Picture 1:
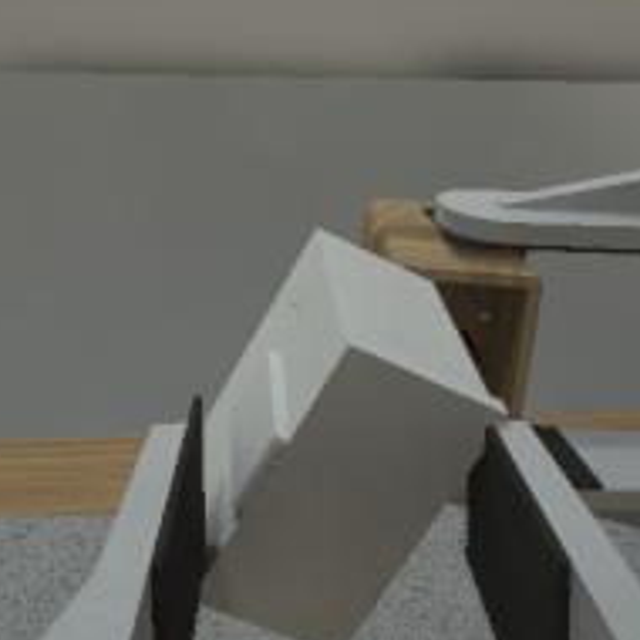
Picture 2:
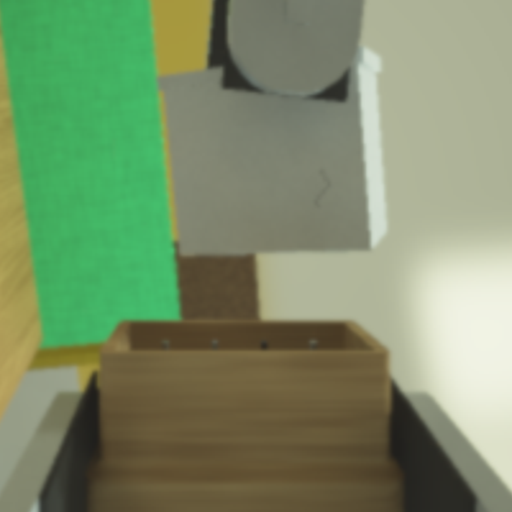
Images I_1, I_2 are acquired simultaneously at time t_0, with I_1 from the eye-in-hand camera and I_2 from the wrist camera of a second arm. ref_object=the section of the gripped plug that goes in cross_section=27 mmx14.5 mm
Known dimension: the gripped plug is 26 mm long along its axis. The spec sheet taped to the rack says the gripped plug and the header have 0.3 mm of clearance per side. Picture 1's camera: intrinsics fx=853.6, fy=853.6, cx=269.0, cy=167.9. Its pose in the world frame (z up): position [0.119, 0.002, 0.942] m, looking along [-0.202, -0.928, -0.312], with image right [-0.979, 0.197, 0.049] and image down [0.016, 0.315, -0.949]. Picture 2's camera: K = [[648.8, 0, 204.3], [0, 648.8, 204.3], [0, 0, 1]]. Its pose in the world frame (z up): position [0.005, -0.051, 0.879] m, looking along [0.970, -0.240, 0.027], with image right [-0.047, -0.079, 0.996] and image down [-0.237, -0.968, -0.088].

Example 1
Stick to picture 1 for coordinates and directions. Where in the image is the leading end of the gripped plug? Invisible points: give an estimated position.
(315, 352)
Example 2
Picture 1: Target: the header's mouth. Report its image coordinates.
(453, 386)
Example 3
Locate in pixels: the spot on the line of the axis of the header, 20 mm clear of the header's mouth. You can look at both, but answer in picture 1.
(490, 479)
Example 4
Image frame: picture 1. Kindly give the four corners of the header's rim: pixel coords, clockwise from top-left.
(406, 278), (530, 288), (498, 488), (382, 479)
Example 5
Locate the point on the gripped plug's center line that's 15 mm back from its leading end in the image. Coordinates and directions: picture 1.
(330, 434)
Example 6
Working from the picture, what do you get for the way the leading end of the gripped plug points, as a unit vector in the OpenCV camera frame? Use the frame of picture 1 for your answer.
[-0.04, -0.32, 0.95]
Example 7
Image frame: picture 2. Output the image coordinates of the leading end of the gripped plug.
(284, 244)
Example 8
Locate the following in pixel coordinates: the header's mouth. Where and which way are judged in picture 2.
(240, 334)
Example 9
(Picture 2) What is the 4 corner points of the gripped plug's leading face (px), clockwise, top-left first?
(179, 256), (217, 239), (386, 233), (372, 251)
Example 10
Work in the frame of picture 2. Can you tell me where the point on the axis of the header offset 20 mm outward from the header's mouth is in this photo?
(240, 163)
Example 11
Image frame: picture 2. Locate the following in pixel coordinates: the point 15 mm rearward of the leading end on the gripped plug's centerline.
(275, 141)
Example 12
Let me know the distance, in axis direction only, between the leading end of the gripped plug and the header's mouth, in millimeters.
9.2
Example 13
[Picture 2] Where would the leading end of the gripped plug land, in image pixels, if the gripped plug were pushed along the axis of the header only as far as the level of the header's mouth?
(284, 307)
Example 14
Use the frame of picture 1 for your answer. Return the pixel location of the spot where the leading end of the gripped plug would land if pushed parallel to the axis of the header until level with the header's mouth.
(313, 319)
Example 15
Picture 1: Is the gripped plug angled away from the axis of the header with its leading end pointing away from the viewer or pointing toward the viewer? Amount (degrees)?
6.5° toward
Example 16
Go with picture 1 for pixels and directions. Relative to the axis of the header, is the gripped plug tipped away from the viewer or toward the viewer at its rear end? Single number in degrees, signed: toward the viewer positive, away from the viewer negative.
-6.5
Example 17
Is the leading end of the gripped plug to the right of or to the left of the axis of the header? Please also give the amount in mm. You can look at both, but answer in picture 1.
14.9 mm left
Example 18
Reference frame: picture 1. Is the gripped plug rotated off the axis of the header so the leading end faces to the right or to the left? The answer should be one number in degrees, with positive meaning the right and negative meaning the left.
-2.1
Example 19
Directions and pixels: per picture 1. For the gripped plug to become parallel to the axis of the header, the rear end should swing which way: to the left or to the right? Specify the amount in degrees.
2.1° left
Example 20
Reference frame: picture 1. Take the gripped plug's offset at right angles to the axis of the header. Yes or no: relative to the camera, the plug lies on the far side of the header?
No
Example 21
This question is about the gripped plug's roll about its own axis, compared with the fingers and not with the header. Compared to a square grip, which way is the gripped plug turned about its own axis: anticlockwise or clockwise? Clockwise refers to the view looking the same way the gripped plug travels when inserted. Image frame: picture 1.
Clockwise
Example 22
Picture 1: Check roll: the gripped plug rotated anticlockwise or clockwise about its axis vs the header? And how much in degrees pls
23.0° clockwise
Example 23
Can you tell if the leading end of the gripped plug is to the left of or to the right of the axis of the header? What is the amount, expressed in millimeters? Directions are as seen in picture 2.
5.7 mm right
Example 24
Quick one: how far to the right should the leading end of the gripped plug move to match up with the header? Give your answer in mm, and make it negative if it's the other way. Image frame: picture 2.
-5.7
